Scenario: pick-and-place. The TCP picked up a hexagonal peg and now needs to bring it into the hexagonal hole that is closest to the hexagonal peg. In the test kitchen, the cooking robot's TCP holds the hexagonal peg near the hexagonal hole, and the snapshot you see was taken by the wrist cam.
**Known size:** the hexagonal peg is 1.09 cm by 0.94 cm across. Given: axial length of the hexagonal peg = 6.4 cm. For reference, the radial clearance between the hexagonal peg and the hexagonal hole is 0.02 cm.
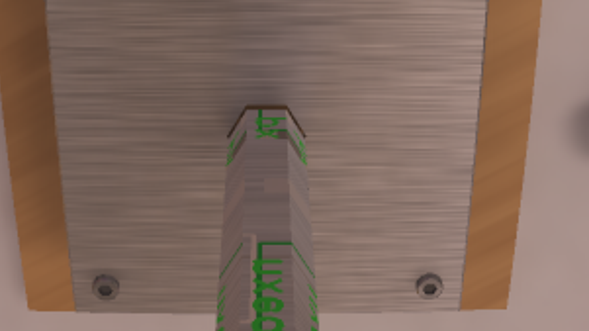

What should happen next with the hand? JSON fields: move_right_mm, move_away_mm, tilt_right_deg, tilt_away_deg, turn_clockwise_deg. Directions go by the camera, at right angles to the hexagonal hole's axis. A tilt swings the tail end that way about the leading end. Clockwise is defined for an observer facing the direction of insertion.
{"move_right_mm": 0.0, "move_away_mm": 0.0, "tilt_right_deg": 0, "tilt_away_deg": 0, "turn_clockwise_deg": 0}
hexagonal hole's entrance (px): [266, 136]
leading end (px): [266, 138]
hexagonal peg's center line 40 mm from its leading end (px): [267, 300]
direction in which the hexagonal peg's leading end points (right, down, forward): [-0.01, -0.42, 0.91]
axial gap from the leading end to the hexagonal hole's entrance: 1 mm
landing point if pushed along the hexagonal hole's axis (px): [266, 136]
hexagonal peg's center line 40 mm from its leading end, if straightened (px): [267, 300]
